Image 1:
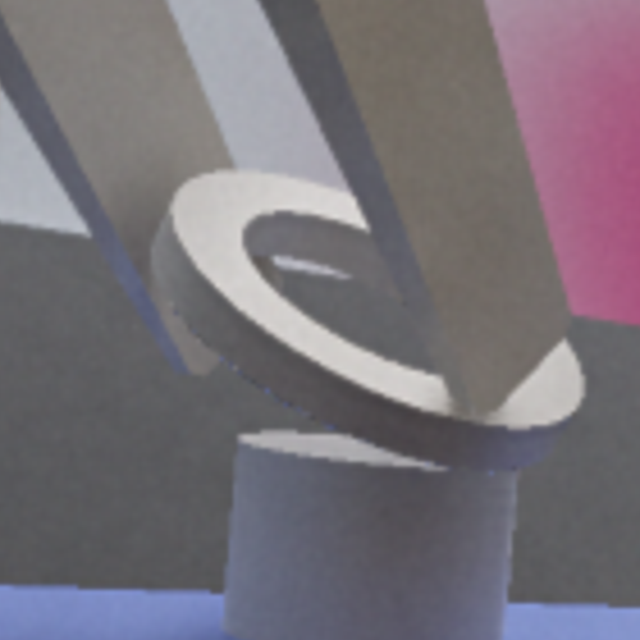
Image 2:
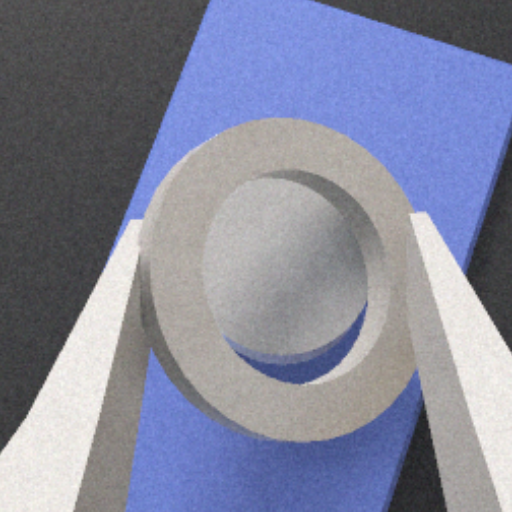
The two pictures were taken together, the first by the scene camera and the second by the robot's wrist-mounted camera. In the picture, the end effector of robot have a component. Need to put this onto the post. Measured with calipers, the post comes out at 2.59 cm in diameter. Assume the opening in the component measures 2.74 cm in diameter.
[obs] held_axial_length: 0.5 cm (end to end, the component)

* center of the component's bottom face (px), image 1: (354, 339)
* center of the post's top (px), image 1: (377, 450)
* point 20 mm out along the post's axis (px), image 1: (395, 236)
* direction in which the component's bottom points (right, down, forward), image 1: [-0.37, 0.83, 0.42]
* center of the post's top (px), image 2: (281, 262)
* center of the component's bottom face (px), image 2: (280, 280)
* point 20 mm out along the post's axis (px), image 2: (282, 235)
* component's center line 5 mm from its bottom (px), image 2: (299, 275)
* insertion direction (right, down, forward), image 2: [0.07, 0.22, 0.97]
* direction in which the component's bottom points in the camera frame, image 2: [-0.43, 0.20, 0.88]
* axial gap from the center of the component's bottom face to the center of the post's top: 0.010 m
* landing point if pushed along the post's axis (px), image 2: (279, 291)
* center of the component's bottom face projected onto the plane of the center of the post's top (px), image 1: (344, 450)
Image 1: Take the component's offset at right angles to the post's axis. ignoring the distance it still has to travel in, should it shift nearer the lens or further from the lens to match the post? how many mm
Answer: further from the lens, 3 mm
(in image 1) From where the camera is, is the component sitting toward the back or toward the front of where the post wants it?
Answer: front
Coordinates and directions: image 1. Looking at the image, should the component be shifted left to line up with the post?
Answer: No
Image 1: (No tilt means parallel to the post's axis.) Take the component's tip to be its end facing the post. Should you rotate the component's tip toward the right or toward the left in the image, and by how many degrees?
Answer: Toward the right, 20.8°
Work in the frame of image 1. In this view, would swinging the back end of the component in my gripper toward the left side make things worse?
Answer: No
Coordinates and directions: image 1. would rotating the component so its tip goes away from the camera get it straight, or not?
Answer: no
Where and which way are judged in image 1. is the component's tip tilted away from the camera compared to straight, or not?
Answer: yes
